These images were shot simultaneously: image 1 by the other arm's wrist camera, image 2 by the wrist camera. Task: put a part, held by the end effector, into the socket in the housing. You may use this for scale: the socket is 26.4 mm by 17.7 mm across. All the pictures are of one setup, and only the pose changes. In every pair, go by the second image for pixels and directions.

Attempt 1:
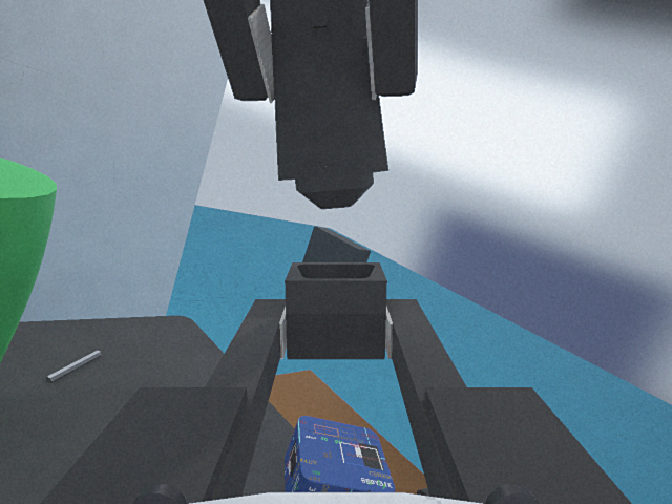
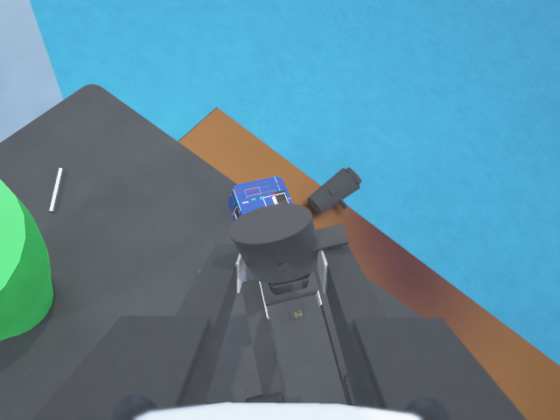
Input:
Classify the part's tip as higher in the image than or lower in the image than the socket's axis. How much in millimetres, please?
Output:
0.1 mm lower
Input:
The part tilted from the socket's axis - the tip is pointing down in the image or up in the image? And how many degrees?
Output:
1° up
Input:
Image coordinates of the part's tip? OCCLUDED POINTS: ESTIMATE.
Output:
[288, 269]
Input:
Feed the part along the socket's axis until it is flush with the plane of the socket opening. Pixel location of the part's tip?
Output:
[287, 276]
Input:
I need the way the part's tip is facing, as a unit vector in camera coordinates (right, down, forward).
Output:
[0.09, 0.33, 0.94]

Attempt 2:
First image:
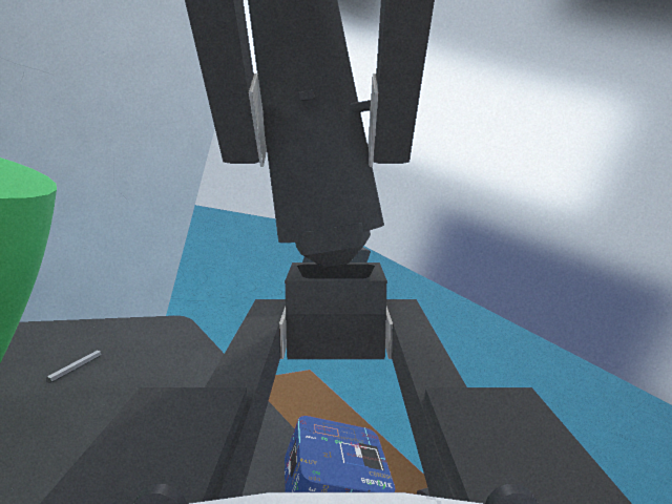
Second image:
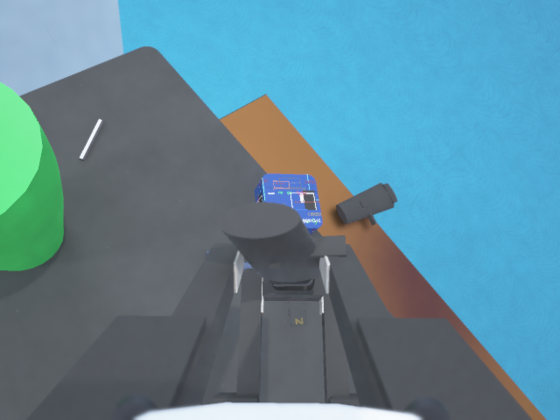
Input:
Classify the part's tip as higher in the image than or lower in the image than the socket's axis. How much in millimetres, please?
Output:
0.4 mm higher
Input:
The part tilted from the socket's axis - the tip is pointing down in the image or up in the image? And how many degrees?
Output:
0°
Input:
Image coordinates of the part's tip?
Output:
[293, 271]
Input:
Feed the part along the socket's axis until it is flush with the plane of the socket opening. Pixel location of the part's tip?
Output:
[293, 272]
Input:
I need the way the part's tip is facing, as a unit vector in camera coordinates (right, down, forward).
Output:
[0.16, 0.35, 0.92]

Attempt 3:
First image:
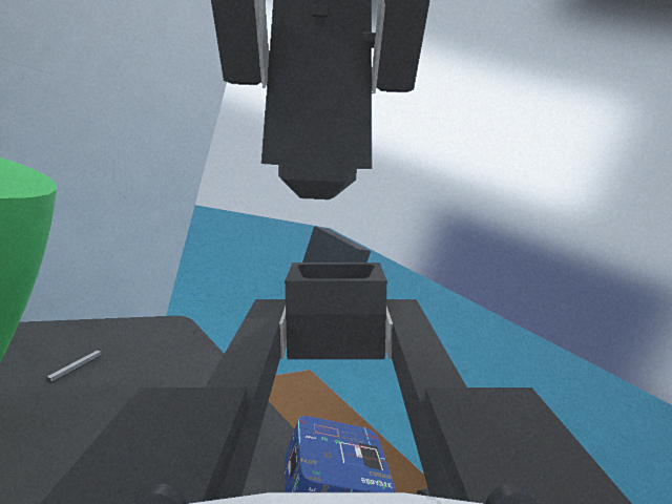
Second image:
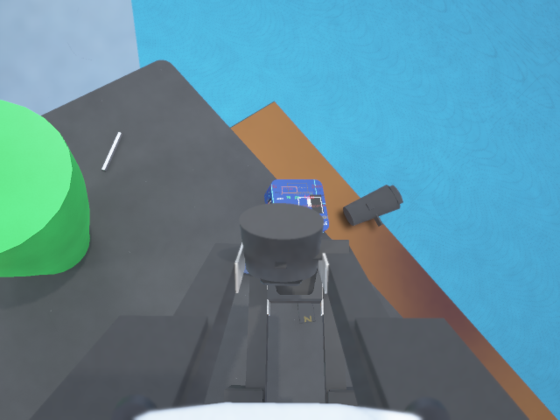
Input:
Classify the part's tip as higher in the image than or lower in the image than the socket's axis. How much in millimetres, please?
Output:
0.5 mm higher
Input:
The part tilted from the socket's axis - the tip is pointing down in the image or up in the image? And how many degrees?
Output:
0°
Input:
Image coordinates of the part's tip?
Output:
[281, 270]
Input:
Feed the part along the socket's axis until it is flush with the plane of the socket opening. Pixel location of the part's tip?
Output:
[283, 278]
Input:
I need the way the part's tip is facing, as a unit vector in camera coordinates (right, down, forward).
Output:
[0.00, 0.34, 0.94]

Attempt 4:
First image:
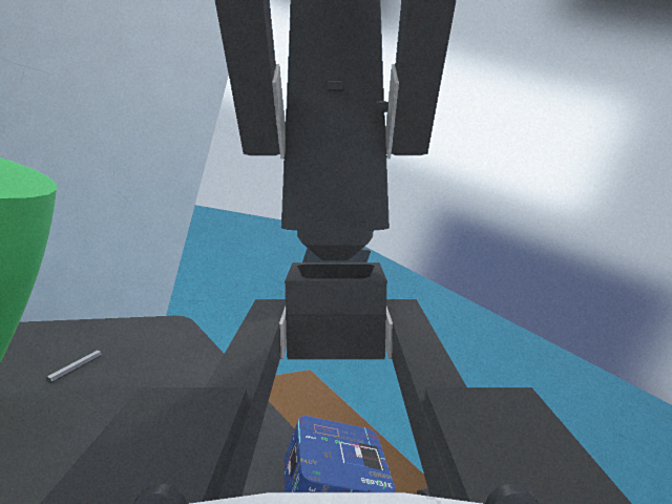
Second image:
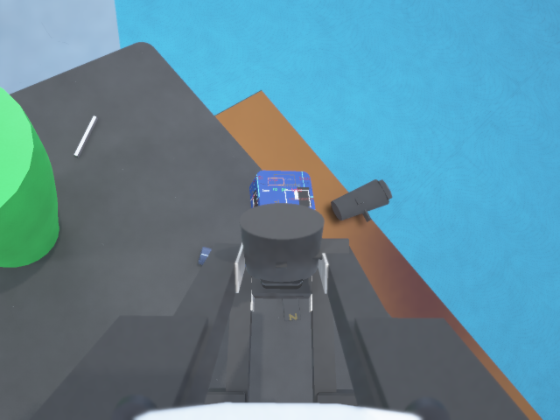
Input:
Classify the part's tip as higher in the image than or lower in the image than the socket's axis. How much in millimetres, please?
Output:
0.3 mm lower
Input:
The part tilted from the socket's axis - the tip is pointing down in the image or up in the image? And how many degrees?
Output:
0°
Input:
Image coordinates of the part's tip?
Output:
[281, 270]
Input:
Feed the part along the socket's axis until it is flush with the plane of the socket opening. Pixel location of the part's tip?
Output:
[281, 272]
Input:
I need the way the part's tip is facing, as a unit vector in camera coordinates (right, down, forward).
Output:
[0.00, 0.34, 0.94]
